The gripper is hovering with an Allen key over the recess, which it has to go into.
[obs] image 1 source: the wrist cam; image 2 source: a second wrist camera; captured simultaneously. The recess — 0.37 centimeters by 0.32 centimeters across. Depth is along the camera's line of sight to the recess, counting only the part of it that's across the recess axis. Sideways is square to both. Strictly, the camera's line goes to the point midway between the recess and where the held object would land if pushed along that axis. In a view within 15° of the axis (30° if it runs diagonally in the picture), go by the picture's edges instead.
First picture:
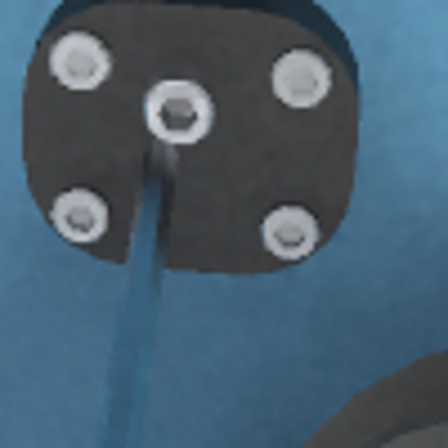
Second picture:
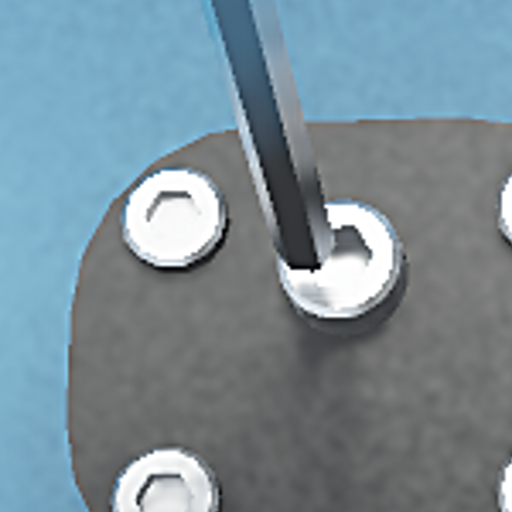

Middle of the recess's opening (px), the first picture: (178, 115)
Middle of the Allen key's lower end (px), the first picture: (161, 153)
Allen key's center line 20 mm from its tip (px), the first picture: (146, 253)
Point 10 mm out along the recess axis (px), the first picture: (167, 165)
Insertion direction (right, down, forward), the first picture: [0.05, -0.63, 0.78]
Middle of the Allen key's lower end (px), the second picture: (305, 247)
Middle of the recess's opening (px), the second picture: (338, 256)
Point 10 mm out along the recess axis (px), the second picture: (313, 196)
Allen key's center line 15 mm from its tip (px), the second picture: (274, 133)
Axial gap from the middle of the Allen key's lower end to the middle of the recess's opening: 5 mm
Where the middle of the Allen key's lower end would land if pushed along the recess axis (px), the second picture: (319, 278)
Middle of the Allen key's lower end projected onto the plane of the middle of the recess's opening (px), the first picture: (167, 126)
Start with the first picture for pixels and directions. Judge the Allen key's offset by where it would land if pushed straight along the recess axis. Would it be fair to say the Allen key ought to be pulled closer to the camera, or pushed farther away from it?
pulled
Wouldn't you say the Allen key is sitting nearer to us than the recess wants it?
No
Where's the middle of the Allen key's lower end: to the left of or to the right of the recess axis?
Left
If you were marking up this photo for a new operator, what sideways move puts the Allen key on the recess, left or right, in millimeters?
Right, 1 mm
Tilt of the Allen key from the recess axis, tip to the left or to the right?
Left
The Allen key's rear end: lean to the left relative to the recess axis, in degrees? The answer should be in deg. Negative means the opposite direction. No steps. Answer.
-2
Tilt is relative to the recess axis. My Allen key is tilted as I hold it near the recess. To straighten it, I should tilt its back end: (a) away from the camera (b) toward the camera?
a
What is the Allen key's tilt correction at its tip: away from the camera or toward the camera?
The tip needs 3° toward the camera.
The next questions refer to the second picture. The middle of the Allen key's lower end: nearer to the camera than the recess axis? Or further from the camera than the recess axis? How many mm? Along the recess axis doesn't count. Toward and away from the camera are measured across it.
Nearer, 1 mm
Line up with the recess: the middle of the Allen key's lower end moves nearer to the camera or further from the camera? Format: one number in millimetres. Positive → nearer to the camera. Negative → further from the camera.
-1
